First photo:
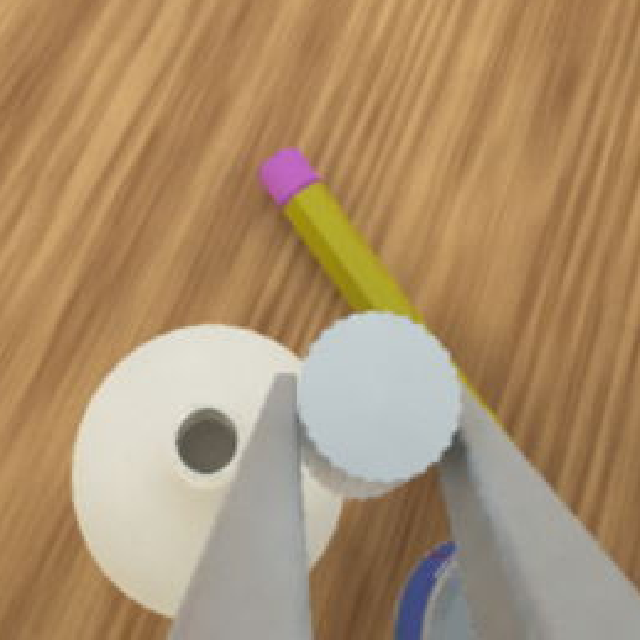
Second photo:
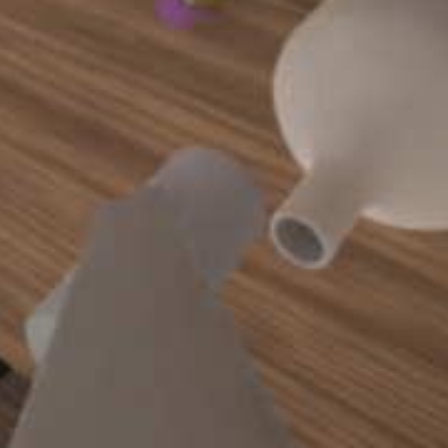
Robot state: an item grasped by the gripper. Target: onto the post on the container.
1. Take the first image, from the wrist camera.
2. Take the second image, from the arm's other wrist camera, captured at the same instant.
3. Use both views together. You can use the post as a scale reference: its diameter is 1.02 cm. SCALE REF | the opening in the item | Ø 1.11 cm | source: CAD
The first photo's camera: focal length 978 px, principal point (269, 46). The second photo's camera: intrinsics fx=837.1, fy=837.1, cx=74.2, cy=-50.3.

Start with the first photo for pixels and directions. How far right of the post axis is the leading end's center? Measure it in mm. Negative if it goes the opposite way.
18.4
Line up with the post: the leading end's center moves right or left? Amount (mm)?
left, 18.4 mm
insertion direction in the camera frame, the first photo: [-0.04, 0.46, 0.89]
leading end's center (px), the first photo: (356, 431)
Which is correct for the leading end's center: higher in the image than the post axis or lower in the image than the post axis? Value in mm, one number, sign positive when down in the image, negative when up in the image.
0.2
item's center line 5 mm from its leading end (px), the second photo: (197, 214)
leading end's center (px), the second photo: (216, 191)
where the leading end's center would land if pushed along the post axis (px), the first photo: (343, 443)
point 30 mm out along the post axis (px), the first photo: (203, 410)
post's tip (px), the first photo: (207, 440)
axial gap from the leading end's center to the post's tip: 13.9 mm
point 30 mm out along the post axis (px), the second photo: (193, 383)
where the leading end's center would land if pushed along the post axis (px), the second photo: (265, 137)
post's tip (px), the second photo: (298, 240)
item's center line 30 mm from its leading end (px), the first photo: (377, 396)
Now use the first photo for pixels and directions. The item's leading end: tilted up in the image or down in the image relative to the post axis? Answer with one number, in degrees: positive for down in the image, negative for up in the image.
0
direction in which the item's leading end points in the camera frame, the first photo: [0.01, 0.46, 0.89]
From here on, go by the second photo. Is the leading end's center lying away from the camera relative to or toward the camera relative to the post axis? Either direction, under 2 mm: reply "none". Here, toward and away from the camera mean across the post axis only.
toward
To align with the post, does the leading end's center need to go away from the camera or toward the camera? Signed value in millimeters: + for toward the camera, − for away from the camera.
-13.0
